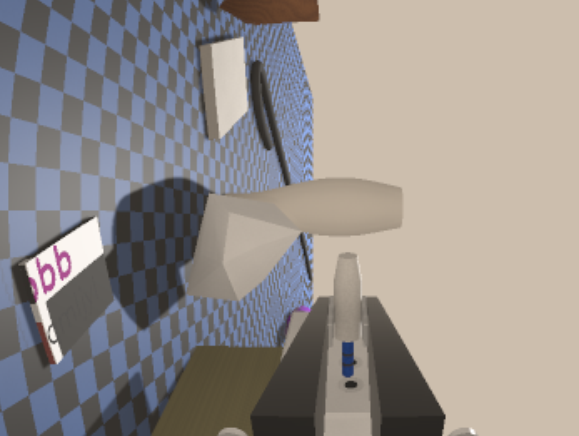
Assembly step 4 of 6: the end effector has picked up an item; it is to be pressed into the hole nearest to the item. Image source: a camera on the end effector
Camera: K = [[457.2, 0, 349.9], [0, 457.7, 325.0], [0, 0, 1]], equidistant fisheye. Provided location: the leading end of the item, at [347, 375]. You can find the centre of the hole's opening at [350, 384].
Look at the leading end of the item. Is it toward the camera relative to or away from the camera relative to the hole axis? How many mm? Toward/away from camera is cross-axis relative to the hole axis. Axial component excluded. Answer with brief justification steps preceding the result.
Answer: Tip at [347, 375], hole at [350, 384]
Gap along the axis ≈ 2.8 mm
Pushed straight in, it lands at [347, 382]
Its miss has a component of 1.9 px away from the camera
Scale that way ≈ 1.89 px/mm
Offset = 1.9 / 1.89 = 1.0 mm
So: Away, 1.0 mm
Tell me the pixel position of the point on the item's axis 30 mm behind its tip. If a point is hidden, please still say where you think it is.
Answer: [347, 284]
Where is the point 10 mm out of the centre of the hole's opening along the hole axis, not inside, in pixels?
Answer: [351, 357]
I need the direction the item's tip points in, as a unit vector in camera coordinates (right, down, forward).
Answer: [0.00, 0.88, 0.48]
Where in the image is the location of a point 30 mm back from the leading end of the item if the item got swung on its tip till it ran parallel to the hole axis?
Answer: [347, 284]
